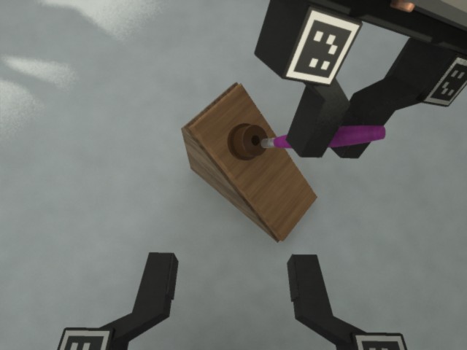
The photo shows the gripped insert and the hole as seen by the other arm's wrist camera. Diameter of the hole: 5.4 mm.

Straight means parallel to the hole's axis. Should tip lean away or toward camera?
away
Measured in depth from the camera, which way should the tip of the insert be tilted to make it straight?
Away from the camera
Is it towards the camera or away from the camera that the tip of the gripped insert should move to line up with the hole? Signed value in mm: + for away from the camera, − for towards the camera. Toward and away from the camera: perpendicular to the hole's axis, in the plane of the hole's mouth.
-2.2
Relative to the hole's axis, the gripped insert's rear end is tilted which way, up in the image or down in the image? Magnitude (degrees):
1° down
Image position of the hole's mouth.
(255, 140)
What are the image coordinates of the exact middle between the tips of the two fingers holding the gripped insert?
(322, 149)
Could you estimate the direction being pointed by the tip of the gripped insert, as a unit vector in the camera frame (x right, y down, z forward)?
[-0.60, -0.03, 0.80]
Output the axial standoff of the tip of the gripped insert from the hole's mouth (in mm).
3.5
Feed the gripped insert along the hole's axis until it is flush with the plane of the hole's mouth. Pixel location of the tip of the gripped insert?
(259, 144)
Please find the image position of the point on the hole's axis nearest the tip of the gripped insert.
(259, 139)
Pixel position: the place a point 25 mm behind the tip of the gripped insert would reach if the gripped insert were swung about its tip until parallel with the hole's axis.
(297, 139)
